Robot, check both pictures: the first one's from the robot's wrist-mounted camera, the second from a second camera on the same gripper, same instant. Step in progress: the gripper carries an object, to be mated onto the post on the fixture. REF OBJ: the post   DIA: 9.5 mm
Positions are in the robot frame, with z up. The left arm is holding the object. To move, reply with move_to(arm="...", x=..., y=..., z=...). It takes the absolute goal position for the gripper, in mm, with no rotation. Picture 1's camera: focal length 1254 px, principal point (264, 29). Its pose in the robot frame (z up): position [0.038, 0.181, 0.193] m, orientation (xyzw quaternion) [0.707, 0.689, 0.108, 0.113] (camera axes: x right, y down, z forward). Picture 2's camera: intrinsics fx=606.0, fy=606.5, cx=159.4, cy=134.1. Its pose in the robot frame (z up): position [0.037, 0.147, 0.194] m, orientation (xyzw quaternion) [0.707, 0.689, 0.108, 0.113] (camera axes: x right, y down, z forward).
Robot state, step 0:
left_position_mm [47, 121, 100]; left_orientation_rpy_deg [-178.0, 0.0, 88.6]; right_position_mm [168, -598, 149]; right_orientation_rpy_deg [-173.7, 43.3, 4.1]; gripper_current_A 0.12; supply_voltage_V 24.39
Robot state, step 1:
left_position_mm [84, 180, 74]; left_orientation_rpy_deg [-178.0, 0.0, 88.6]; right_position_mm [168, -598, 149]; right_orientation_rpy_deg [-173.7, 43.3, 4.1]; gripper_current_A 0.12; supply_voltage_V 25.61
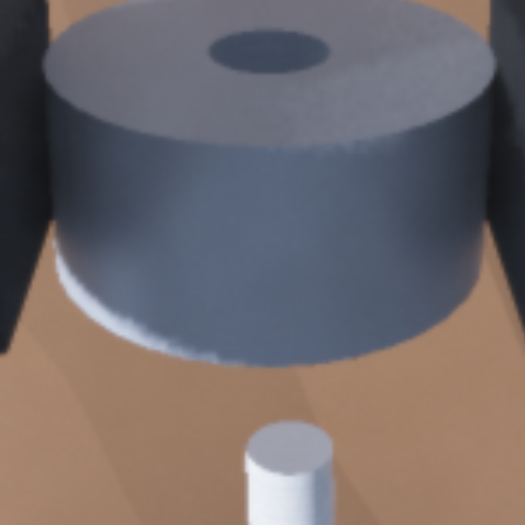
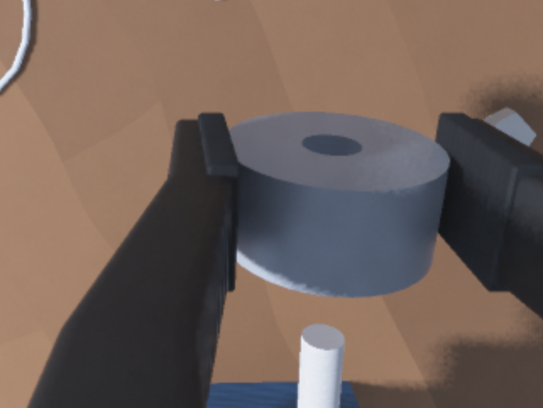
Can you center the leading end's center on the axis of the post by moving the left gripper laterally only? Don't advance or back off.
move_to(arm="left", x=84, y=182, z=74)
